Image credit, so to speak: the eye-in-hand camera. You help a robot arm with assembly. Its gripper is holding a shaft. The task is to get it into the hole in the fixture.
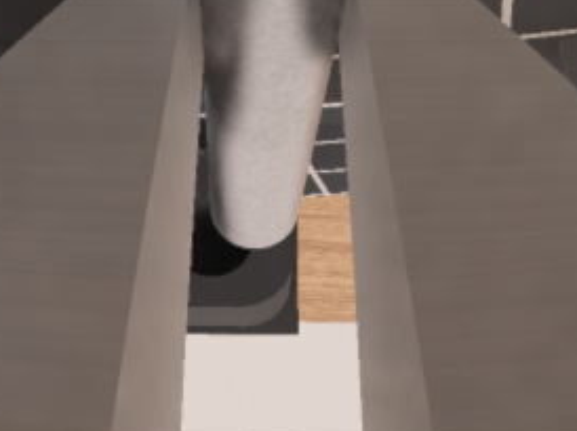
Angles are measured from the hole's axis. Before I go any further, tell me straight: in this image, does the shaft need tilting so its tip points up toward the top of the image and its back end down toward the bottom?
Yes
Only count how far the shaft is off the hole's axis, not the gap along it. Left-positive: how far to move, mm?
9.3 mm
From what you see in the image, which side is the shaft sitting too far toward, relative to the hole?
The right
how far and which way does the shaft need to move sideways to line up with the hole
9.3 mm left
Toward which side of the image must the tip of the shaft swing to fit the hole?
Right
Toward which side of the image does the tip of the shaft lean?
Left
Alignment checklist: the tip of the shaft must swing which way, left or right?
right
